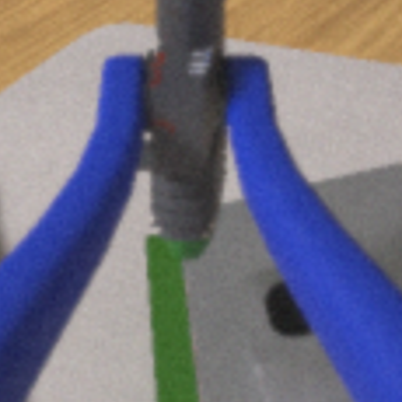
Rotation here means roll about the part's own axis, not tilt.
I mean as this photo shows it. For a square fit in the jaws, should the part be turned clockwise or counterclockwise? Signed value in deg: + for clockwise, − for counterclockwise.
-9

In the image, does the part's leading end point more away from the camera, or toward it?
away
